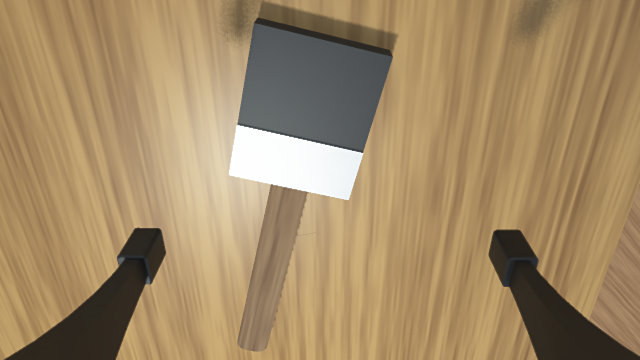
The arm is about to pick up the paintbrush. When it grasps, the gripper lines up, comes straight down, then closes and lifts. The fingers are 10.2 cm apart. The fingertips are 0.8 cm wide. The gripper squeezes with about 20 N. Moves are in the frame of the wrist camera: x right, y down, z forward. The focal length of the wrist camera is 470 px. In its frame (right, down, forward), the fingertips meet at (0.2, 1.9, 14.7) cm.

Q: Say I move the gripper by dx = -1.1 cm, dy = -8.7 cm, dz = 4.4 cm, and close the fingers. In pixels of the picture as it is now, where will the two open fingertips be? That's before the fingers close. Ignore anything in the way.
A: (172, 15) and (423, 14)

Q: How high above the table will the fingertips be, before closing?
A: 0.8 cm

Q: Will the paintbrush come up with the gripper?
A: No.
